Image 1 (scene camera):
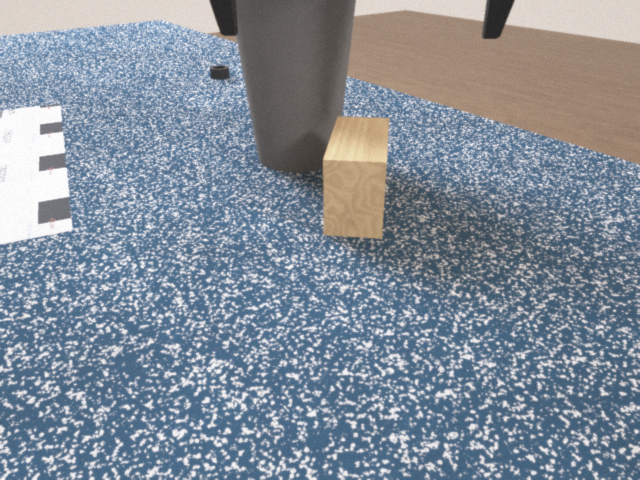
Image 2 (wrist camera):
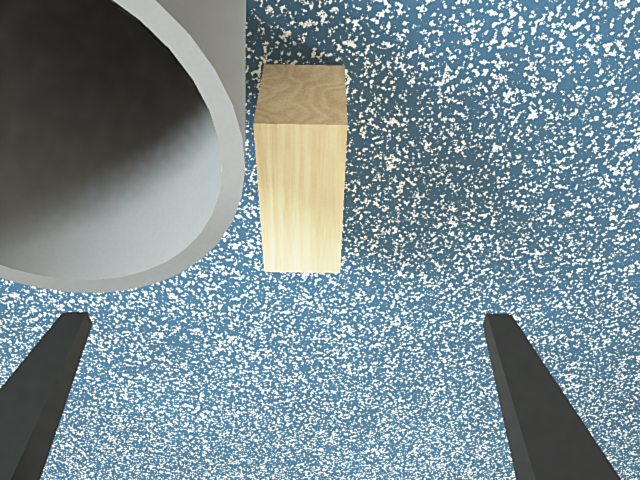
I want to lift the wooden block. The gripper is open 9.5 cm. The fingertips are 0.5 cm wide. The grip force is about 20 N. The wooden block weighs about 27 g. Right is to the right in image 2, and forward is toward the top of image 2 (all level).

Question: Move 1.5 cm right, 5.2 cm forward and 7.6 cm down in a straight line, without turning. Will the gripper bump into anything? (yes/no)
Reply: yes
